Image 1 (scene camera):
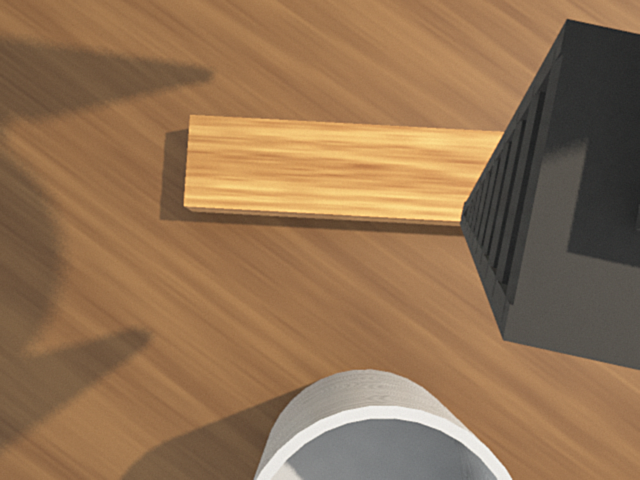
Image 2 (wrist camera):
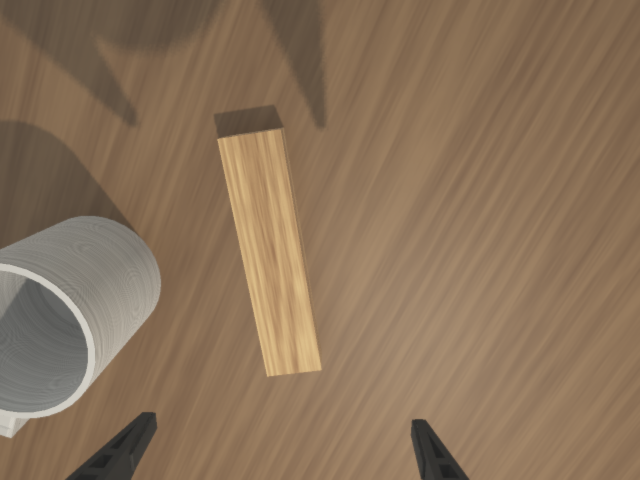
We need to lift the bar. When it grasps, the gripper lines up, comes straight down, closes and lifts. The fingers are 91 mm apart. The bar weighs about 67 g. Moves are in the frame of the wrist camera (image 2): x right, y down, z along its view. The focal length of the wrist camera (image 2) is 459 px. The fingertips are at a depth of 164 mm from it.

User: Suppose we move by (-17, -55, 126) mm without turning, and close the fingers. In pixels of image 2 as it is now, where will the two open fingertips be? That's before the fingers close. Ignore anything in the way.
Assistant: (200, 255) and (344, 258)

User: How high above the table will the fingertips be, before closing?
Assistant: 11 mm

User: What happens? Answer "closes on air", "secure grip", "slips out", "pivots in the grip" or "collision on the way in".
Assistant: secure grip
